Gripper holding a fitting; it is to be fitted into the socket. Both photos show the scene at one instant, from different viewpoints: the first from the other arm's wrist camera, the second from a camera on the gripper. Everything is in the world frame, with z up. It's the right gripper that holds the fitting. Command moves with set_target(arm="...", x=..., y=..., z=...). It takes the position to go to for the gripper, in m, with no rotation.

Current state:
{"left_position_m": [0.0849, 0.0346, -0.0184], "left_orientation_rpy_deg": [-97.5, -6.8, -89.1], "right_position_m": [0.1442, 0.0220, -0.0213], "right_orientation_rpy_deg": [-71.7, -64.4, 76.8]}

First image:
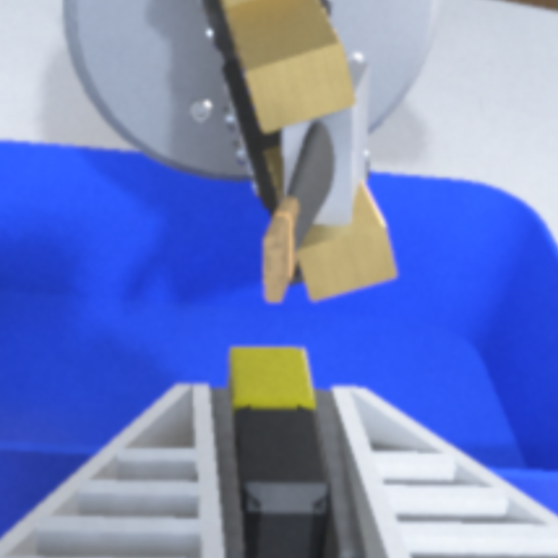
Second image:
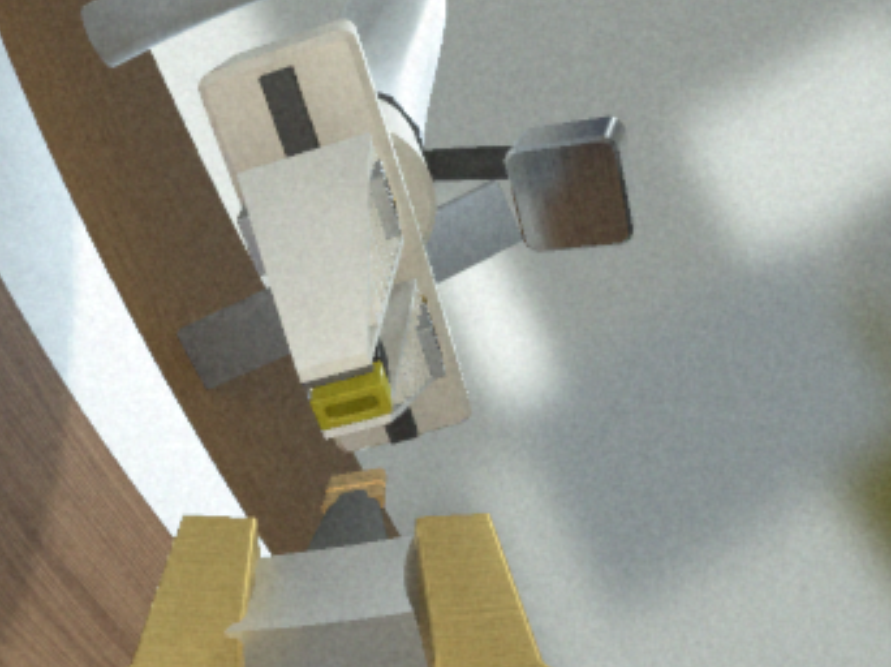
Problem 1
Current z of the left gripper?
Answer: -0.0184
